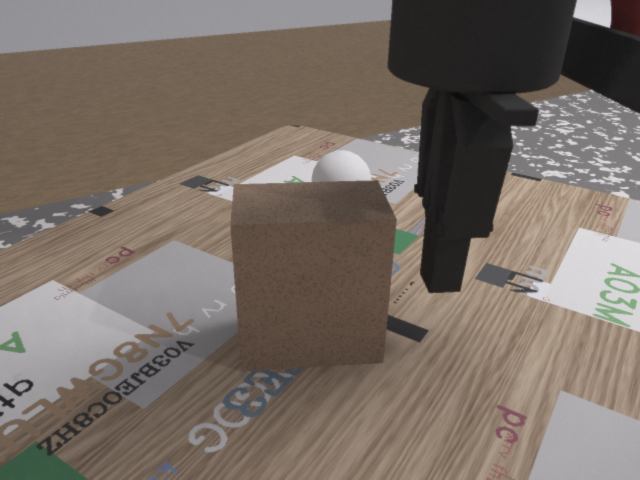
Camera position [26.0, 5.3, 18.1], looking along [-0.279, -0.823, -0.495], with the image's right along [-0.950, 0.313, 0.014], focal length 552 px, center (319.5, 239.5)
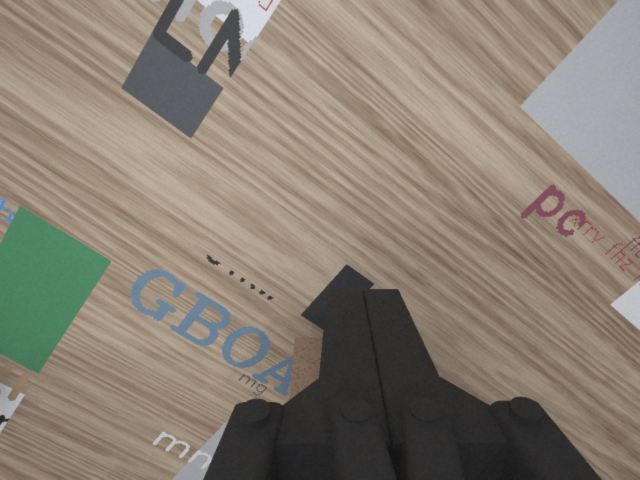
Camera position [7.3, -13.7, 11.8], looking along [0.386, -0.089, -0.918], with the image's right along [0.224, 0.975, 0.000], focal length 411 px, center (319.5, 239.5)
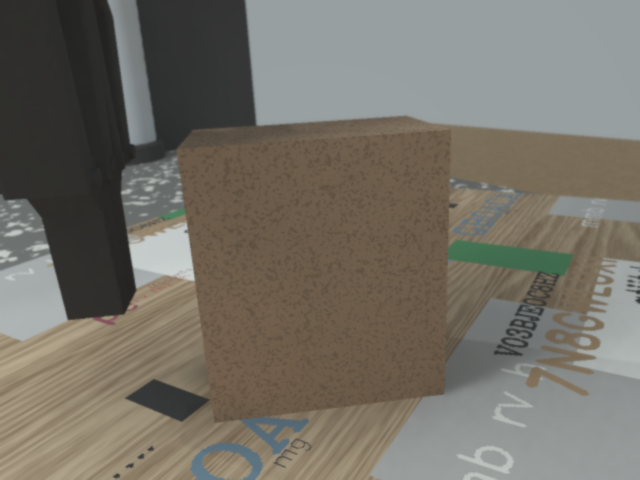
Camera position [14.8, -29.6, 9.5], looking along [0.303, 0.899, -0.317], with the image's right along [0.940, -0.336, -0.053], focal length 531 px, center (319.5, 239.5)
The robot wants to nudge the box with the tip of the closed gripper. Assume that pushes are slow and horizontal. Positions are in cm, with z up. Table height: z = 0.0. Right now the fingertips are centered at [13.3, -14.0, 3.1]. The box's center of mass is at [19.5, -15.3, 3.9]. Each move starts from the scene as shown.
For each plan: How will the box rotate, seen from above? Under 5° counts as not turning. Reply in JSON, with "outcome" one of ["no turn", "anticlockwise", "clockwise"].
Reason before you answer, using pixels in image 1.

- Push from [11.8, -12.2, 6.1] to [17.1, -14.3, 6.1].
Center of mass: [309, 275]
Path: [497, 243] to [368, 237]
The line of the push goes through the center of mass.
That leaves almost no lever to turn it.
Answer: {"outcome": "no turn"}

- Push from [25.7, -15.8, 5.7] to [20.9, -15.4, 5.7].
Center of mass: [309, 275]
Path: [167, 257] to [279, 245]
Looking along the push, its line passes 0.1 cm right of the center of mass.
That leaves almost no lever to turn it.
Answer: {"outcome": "no turn"}
